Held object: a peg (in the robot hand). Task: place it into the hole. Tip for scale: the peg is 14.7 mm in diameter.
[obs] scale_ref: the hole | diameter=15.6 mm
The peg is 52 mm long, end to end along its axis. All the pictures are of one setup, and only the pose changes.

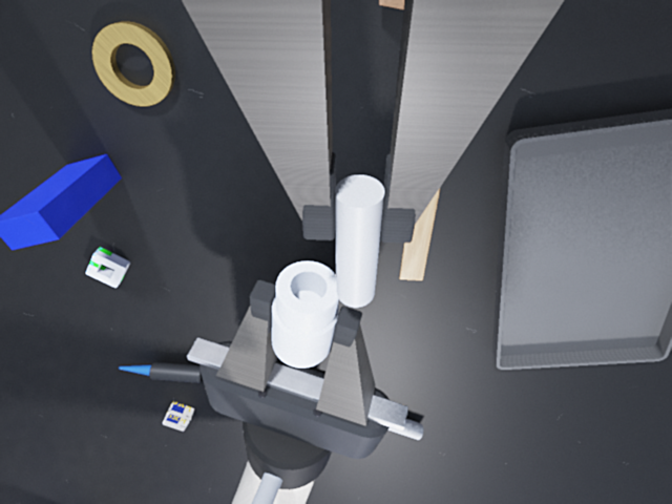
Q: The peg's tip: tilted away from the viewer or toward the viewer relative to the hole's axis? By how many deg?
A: 0°
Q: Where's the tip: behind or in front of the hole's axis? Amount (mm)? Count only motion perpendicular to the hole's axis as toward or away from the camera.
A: In front, 5 mm
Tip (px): [355, 291]
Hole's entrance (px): [308, 286]
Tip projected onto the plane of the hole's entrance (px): [351, 305]

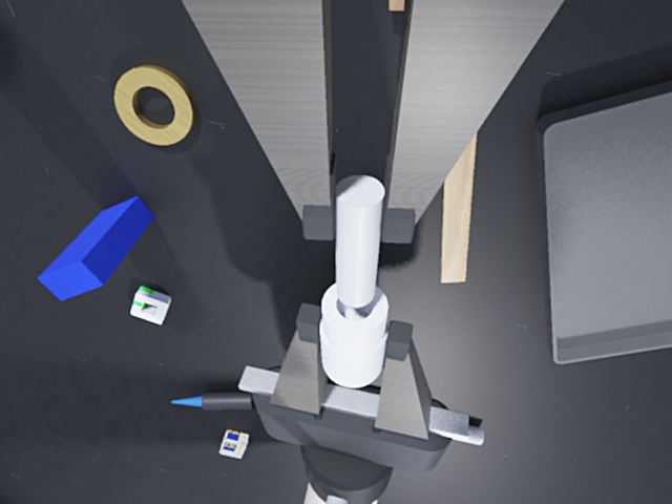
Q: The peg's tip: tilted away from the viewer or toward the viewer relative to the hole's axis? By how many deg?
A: 0°
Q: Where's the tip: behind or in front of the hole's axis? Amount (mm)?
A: 0 mm
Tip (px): [355, 291]
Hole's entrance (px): [354, 304]
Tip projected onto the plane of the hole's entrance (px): [354, 304]

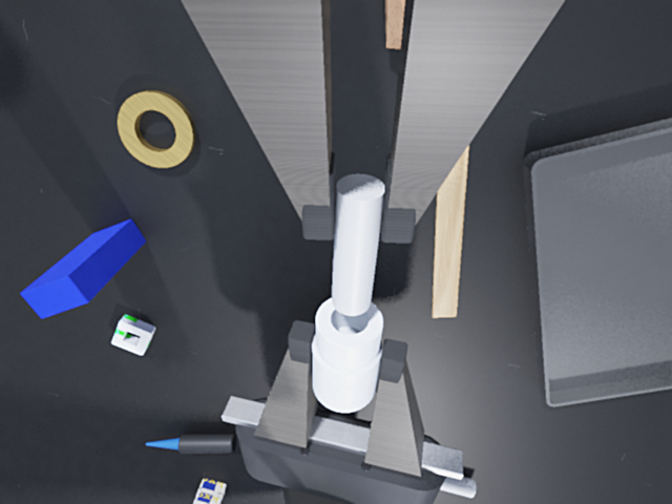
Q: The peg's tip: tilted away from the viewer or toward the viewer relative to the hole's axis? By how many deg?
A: 0°
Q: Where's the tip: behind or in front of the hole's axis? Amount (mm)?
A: 0 mm
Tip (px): [351, 300]
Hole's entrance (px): [349, 319]
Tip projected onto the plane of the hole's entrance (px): [349, 318]

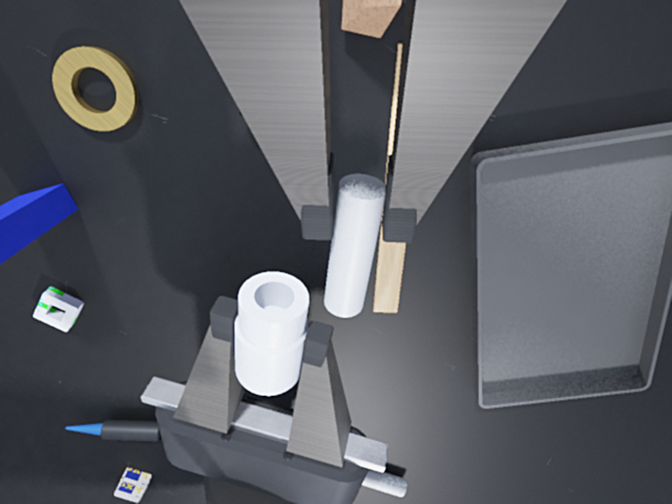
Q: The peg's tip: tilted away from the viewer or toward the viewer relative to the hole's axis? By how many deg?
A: Toward, 1°
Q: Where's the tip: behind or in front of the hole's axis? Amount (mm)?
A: In front, 1 mm
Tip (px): [343, 302]
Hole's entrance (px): [274, 296]
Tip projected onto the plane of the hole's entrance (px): [342, 307]

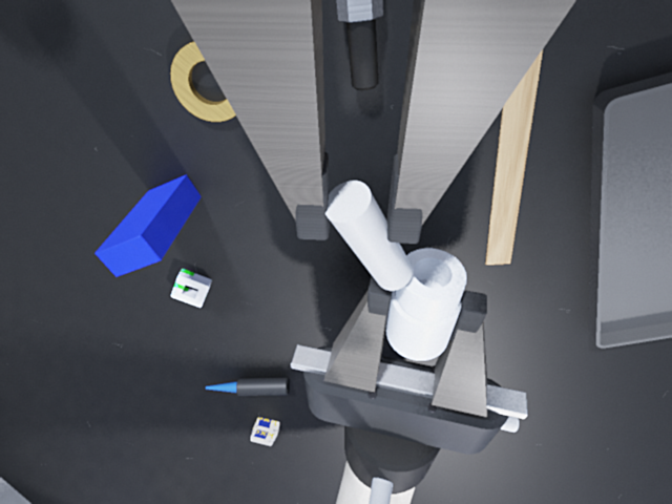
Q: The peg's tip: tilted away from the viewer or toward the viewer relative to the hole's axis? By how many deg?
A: Away, 17°
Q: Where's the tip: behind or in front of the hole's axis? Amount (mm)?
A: In front, 7 mm
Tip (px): [393, 272]
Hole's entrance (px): [432, 272]
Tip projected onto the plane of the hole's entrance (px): [393, 277]

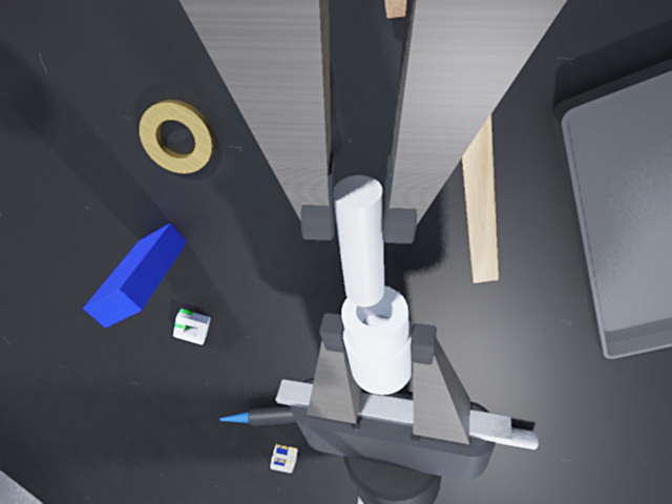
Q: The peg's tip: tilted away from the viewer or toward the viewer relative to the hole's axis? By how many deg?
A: Away, 2°
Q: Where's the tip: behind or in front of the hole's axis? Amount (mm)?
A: Behind, 2 mm
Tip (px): [365, 290]
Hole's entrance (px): [374, 310]
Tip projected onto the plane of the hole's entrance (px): [367, 308]

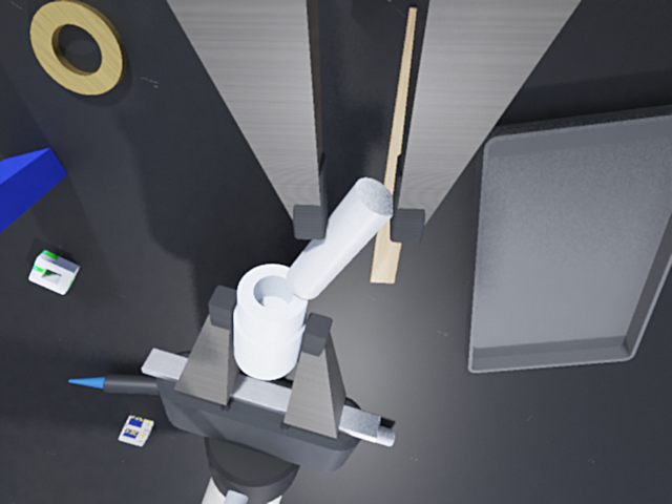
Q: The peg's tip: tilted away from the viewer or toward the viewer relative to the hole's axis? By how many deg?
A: 0°
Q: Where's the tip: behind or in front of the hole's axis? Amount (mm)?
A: Behind, 4 mm
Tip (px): [303, 282]
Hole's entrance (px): [273, 291]
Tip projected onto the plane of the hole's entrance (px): [302, 286]

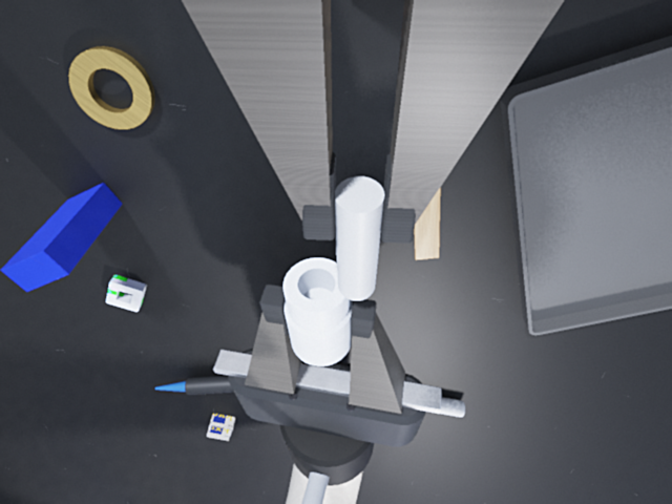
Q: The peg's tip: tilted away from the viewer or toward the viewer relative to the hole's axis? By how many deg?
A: Away, 3°
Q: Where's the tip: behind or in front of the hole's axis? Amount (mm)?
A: In front, 3 mm
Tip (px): [356, 284]
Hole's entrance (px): [316, 283]
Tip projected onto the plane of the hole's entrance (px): [356, 289]
